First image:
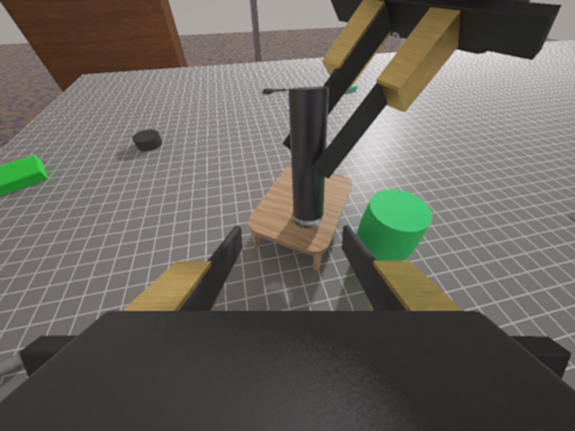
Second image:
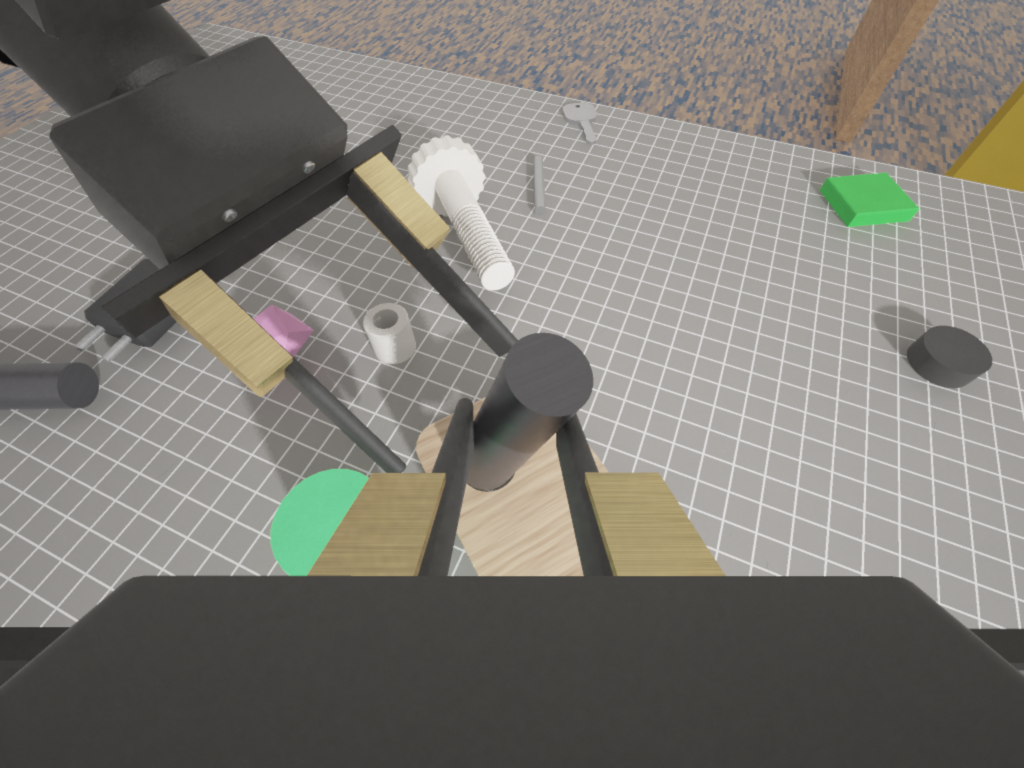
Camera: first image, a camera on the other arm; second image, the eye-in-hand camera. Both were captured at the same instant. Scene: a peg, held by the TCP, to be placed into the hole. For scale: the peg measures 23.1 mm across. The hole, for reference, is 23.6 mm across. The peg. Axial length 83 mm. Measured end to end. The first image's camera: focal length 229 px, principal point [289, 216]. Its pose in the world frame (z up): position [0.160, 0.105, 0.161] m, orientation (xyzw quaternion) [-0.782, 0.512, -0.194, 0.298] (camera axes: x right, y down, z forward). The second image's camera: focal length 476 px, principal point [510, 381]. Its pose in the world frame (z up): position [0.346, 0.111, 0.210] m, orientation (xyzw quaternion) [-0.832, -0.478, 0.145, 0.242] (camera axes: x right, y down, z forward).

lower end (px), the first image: [308, 213]
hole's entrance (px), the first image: [306, 216]
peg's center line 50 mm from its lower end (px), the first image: [308, 146]
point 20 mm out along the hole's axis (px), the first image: [308, 197]
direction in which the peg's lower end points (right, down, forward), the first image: [0.04, 0.84, 0.53]
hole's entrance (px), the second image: [488, 464]
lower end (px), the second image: [485, 461]
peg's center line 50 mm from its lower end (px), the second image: [516, 418]
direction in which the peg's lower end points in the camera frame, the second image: [-0.24, 0.41, 0.88]
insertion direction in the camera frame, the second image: [0.01, 0.54, 0.84]
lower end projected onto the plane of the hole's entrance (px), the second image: [486, 465]
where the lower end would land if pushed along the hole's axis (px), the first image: [308, 216]
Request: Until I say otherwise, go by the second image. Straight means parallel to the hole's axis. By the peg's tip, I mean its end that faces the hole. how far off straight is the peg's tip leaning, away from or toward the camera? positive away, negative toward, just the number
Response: +10°
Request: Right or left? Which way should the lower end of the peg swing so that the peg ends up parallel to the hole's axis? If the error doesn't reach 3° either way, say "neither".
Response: right
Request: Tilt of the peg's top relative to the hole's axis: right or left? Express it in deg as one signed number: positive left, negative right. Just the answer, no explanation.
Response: -13
